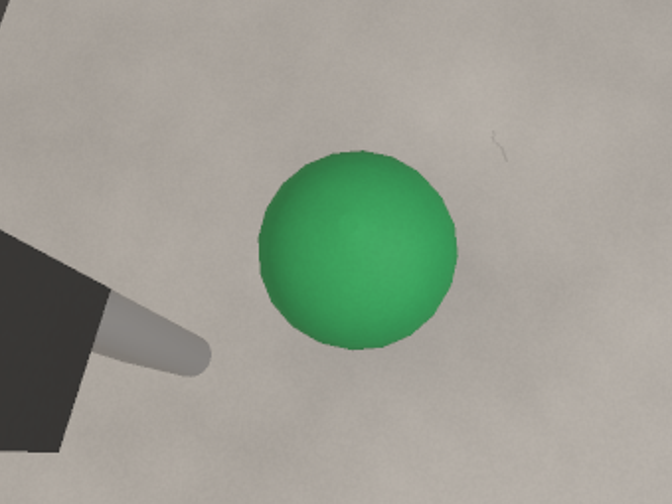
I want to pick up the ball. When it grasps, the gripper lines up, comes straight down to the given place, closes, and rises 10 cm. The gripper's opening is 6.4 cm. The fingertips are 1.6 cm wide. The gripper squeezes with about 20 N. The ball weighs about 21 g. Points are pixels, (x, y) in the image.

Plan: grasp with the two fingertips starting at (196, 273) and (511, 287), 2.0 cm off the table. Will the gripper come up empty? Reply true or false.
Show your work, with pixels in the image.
Way in: clear.
The fingers overlap it by 2.0 cm from their tips.
Width at the pads: 3.9 cm
Once gripped, the pads press on it about 15° from head-on.
Weight: about 21 g
Center of mass: (358, 251), 0.6 cm horizontally from the middle of where it's gripped
The pads can hold that.
Answer: false
